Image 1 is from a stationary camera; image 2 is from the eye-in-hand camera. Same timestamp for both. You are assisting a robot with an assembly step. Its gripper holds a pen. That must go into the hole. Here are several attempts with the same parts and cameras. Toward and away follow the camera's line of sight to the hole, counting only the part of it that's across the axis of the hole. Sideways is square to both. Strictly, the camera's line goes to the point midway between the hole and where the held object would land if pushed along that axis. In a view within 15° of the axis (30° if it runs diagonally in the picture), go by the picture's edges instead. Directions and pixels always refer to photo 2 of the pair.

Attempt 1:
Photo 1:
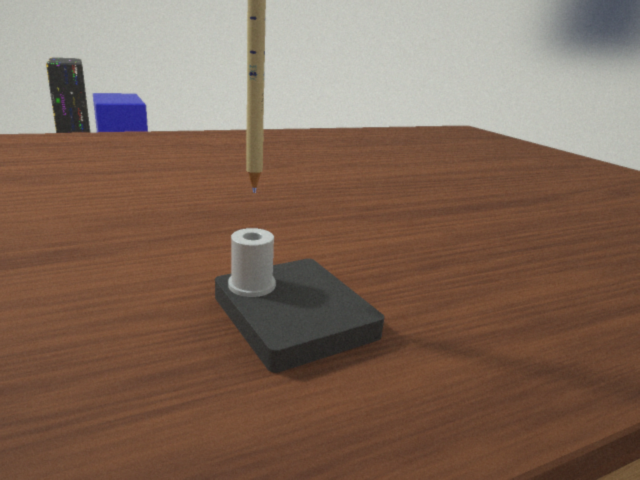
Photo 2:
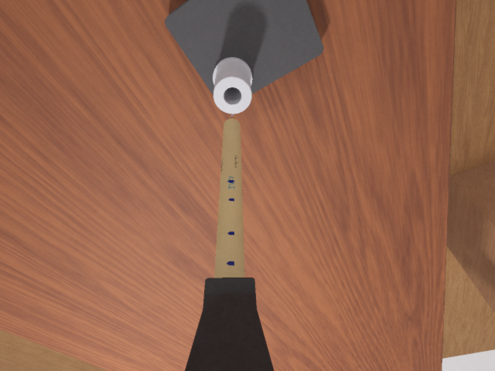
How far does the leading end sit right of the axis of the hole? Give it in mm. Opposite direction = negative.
0
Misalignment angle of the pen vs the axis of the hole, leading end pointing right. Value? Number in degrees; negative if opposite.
0
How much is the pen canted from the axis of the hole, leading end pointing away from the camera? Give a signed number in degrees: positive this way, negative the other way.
0
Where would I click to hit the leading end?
x=232, y=114
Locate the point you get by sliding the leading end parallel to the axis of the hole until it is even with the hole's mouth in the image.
x=232, y=95
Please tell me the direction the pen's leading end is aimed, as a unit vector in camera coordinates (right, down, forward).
[-0.03, -0.66, 0.75]
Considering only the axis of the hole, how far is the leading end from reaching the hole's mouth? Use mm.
29 mm

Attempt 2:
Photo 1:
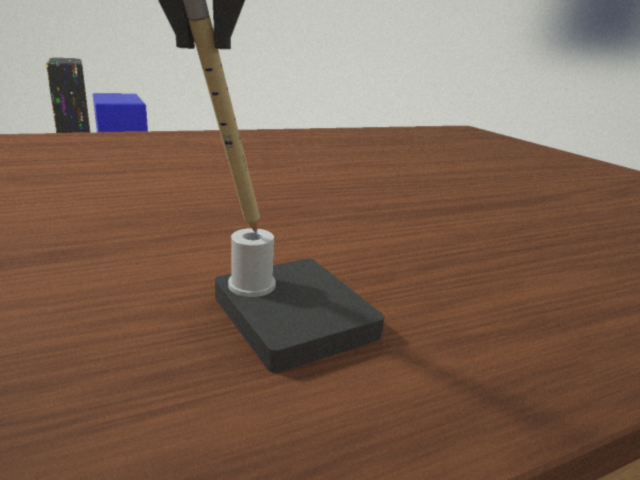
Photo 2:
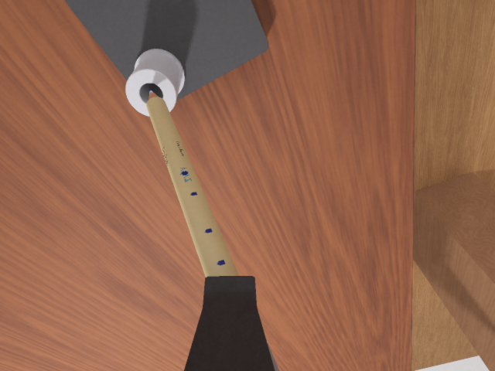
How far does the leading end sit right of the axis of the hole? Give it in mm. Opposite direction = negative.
-1
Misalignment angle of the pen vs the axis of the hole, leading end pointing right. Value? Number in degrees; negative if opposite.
-22
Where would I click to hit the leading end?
x=150, y=91
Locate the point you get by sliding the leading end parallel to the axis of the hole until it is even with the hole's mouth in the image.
x=151, y=90
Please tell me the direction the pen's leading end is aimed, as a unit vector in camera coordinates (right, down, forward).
[-0.40, -0.71, 0.58]
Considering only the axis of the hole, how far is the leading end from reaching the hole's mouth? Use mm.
2 mm

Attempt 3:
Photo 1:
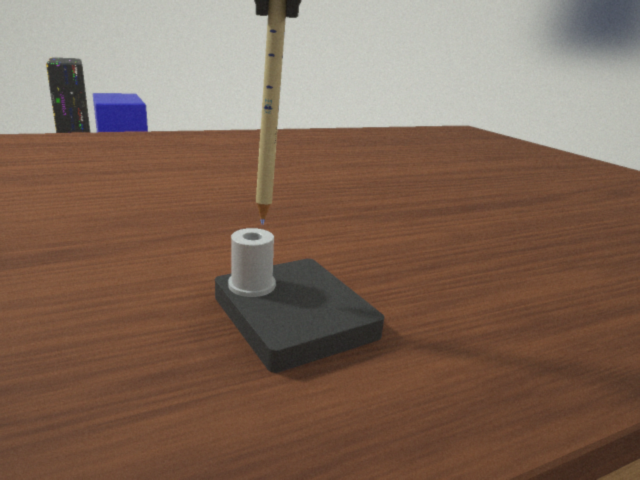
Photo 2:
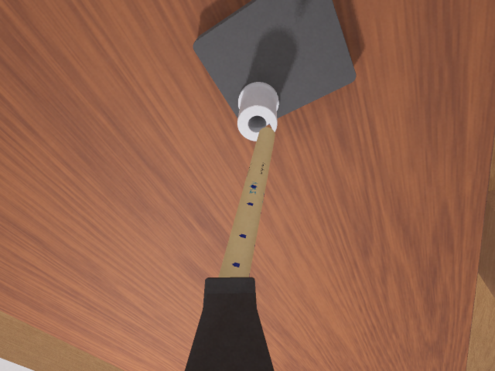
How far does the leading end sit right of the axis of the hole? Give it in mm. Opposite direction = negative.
8
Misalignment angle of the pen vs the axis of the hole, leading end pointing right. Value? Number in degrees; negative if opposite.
6
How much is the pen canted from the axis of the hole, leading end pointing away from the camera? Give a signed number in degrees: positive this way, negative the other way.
2
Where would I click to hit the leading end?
x=269, y=124
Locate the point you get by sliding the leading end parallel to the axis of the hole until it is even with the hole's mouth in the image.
x=269, y=115
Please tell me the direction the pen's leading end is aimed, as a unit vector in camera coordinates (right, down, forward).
[0.16, -0.62, 0.77]
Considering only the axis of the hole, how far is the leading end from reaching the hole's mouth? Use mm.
11 mm

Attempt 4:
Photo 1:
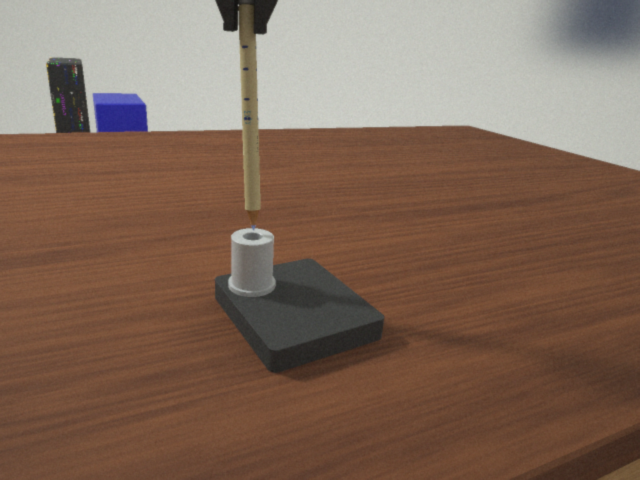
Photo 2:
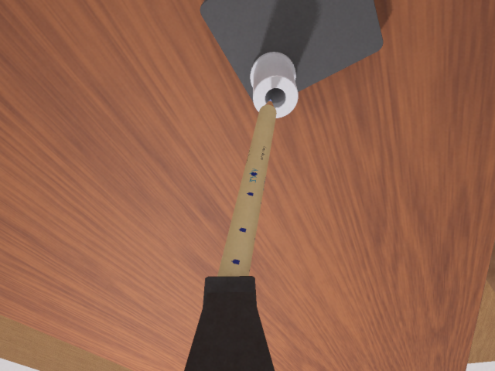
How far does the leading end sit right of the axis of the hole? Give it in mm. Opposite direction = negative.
-3
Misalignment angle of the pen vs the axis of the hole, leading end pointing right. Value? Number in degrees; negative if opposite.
9
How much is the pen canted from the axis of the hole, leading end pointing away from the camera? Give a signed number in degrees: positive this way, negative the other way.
-2
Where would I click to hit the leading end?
x=270, y=100
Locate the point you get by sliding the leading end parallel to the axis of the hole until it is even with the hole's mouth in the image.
x=270, y=98
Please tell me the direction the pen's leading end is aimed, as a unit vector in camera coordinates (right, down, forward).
[0.16, -0.71, 0.69]
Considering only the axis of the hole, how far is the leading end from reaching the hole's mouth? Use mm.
3 mm
